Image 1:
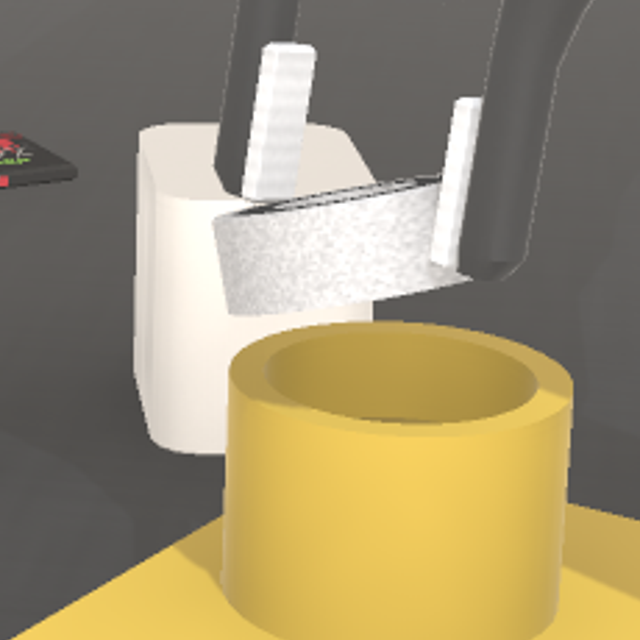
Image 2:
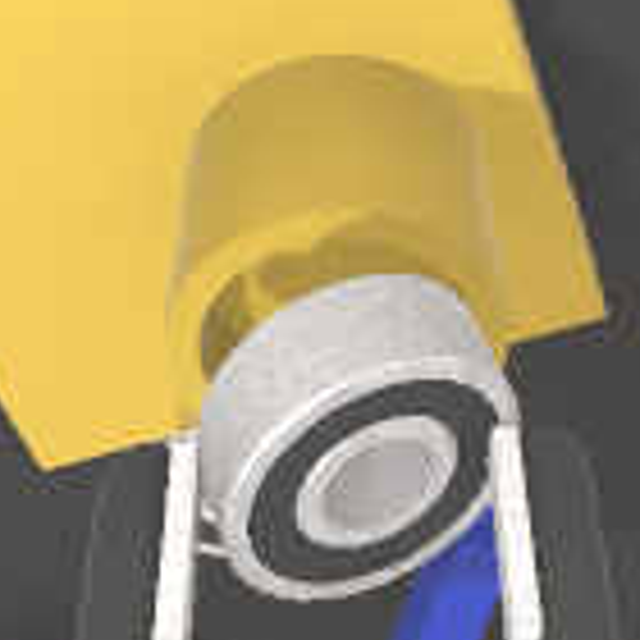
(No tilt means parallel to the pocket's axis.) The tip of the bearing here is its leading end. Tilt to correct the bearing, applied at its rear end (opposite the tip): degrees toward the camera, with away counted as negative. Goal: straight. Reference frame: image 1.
13°
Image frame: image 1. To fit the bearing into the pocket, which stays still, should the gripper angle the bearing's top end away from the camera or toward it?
Angle the top end 13 degrees toward the camera.
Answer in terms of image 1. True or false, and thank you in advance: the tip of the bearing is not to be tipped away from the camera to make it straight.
False
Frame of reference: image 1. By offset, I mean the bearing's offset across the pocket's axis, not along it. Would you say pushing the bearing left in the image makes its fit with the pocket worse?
Yes
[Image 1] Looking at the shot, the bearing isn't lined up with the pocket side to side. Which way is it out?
Left
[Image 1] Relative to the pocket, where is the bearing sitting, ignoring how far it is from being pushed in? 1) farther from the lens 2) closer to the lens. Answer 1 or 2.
2
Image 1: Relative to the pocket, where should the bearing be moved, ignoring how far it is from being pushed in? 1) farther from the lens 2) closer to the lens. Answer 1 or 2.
1
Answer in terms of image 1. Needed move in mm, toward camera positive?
-3.2 mm
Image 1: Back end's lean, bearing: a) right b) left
b
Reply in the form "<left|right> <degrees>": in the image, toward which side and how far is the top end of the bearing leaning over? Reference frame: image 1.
left 13
